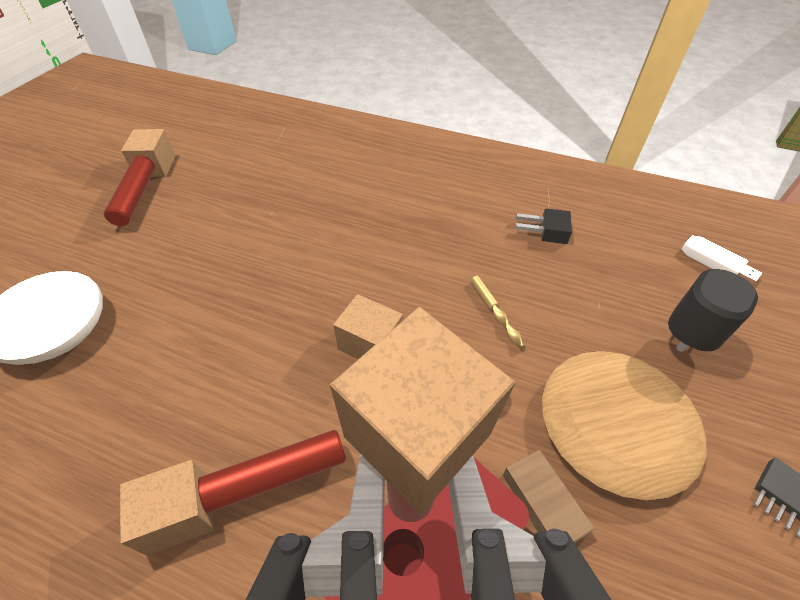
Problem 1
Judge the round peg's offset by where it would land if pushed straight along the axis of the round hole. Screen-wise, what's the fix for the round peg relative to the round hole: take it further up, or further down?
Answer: Take it further down on the screen.
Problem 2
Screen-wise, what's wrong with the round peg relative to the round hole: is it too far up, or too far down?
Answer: It's too far up on the screen.
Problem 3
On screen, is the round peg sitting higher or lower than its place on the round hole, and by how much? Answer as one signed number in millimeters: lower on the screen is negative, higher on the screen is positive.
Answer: +12.6 mm
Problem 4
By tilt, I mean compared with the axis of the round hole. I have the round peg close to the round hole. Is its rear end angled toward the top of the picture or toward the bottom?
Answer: Bottom
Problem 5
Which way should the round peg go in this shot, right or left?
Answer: It should go left.
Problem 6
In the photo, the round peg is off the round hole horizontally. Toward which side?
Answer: The right side
